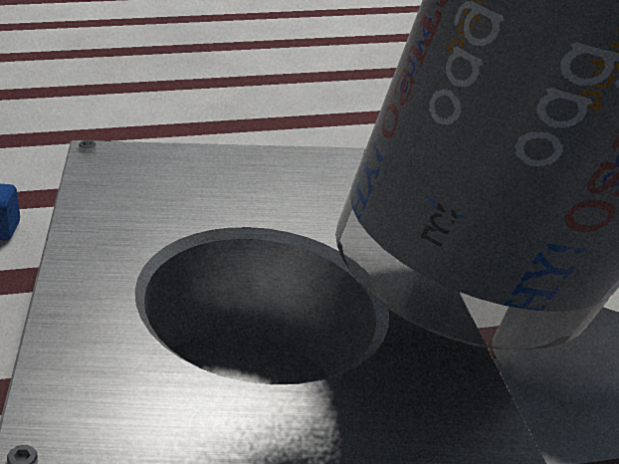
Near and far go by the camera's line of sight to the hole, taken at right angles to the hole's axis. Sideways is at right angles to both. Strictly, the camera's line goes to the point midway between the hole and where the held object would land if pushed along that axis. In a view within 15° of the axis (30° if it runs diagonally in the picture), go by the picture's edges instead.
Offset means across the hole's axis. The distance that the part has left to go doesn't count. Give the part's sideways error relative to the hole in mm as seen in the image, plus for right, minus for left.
+34.9 mm

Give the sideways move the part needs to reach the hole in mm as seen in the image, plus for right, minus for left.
-34.9 mm

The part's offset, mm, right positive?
34.9 mm

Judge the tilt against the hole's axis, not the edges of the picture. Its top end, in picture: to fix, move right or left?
left

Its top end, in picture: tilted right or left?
right

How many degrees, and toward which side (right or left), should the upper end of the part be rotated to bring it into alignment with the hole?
6° to the left
